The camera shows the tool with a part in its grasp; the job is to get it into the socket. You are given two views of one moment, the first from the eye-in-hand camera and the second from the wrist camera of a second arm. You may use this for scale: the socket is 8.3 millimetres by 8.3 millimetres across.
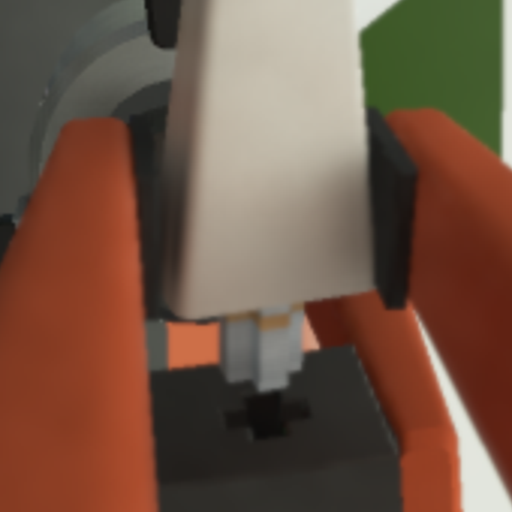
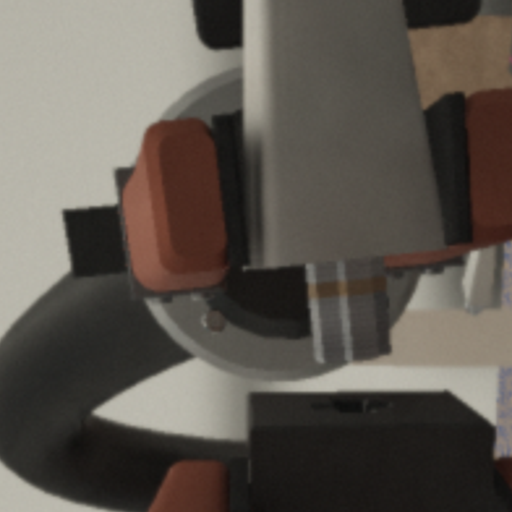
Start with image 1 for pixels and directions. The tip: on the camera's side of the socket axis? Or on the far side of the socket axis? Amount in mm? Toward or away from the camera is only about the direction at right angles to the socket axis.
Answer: 0.0 mm

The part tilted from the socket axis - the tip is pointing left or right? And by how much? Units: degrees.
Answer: left, 6°

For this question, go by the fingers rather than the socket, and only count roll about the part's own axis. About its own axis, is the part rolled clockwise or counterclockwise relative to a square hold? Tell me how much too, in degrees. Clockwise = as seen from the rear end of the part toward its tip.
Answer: counterclockwise, 13°

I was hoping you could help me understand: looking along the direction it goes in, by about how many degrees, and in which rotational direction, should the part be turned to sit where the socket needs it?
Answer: 13° clockwise

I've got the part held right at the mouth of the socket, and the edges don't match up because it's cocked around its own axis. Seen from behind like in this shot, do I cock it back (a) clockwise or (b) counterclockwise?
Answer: a
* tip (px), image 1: (259, 369)
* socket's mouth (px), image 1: (264, 412)
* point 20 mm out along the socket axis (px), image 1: (247, 232)
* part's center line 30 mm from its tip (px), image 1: (266, 80)
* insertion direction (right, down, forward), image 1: [0.10, 0.92, 0.37]
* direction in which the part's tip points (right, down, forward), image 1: [0.00, 0.92, 0.39]
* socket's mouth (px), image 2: (352, 405)
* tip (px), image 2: (353, 358)
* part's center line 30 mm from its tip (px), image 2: (326, 56)
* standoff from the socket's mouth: 5.1 mm
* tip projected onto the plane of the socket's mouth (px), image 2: (353, 405)
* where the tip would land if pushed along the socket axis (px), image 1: (263, 412)
